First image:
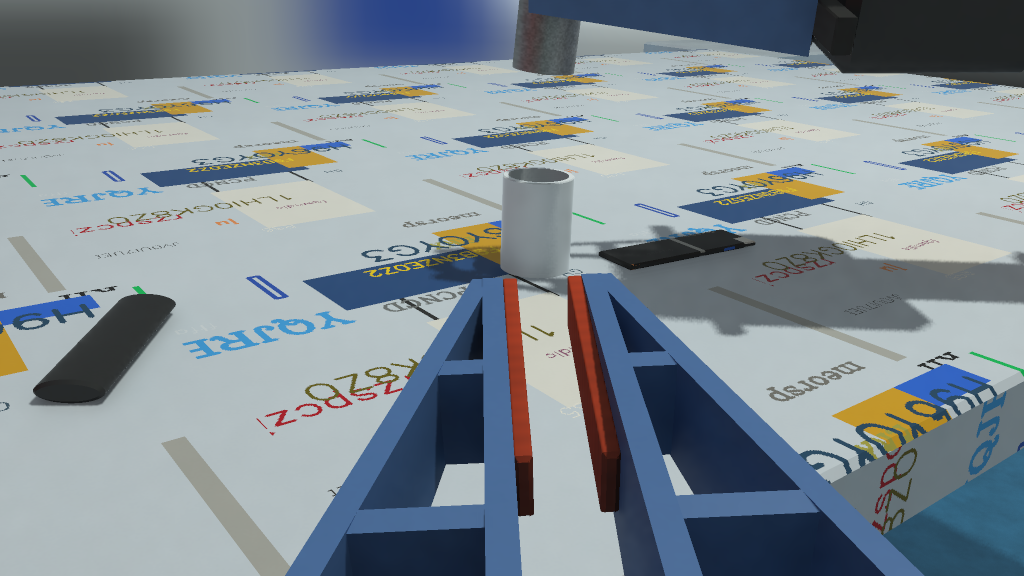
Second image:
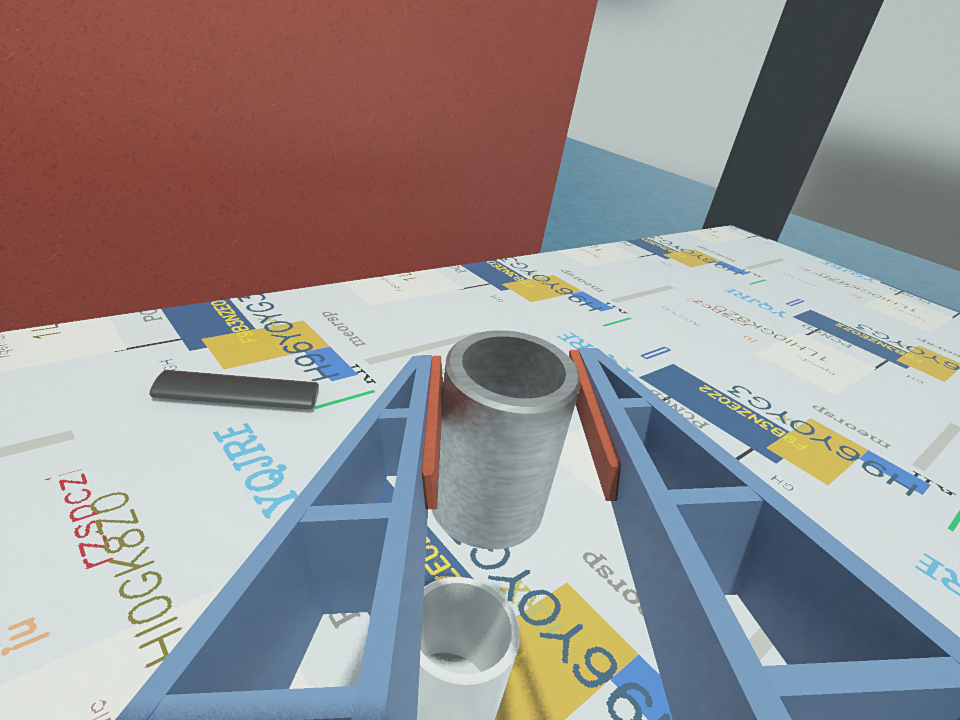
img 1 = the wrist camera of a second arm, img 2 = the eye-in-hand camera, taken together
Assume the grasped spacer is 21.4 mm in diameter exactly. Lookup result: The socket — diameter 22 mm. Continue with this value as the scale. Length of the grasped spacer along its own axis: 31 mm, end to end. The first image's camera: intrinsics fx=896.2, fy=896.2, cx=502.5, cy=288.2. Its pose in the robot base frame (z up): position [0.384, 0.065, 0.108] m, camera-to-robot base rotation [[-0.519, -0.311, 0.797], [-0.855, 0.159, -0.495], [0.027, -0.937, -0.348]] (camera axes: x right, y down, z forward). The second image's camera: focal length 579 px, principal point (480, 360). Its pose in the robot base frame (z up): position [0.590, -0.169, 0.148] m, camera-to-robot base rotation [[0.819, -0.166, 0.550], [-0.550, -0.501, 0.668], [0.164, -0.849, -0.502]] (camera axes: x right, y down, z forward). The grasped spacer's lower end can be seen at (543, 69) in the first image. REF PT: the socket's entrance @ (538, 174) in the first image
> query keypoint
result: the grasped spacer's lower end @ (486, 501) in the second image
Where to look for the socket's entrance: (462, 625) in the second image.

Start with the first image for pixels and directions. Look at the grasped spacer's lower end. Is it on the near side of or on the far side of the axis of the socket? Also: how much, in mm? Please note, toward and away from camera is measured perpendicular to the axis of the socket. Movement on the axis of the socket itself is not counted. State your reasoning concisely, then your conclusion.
The first image: leading end at (543, 69), socket at (538, 174)
The second image: leading end at (486, 501), socket at (462, 625)
Let g be the gap along the axis, d the offset away from the first image's camera, and s the offset to the right in the first image
s ≈ 0.0 mm
In the first image it looks 36.1 mm out along the axis: 0.97 g + 0.23 d = 36.1
In the second image it looks -1.0 mm across the axis (right is positive): 0.98 d + 0.19 s = -1.0
Solving: g = 37.5 mm, d = -1.0 mm
=> 1.0 mm to the near side
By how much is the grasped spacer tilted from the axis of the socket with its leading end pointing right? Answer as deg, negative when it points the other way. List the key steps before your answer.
Leading end at (543, 69)
10 mm back along its center line: (546, 39)
If it were straight, that would be at (544, 39)
The difference has a component of 2.3 px right
At about 2.94 px/mm, that's 2.3 / 2.94 = 0.8 mm
Its top leans asin(0.8 / 10) = 5° that way, so its leading end points left
=> -5
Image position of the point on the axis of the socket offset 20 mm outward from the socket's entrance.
(540, 119)
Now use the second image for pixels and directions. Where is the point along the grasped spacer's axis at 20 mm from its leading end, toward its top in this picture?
(503, 420)
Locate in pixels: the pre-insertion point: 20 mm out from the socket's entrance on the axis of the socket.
(477, 563)
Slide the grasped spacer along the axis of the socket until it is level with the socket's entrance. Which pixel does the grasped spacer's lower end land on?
(457, 624)
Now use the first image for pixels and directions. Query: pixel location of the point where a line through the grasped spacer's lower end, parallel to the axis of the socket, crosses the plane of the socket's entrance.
(538, 175)
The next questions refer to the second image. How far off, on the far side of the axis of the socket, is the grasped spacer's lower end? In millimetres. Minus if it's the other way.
-0.2
